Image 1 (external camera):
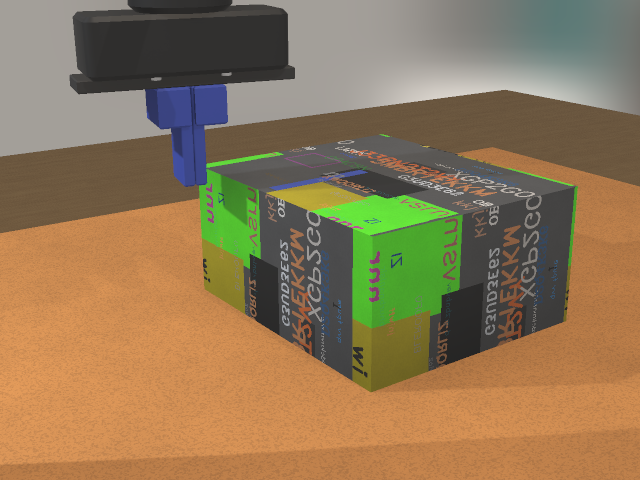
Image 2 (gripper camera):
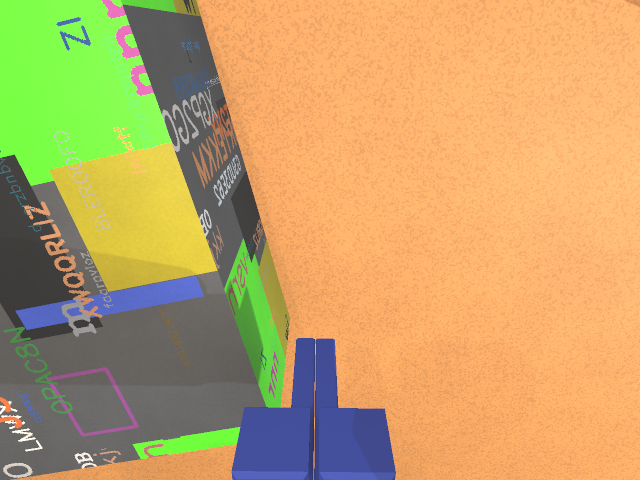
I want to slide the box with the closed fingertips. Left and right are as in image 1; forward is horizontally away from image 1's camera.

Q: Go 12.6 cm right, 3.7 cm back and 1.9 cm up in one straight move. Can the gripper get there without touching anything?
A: Yes
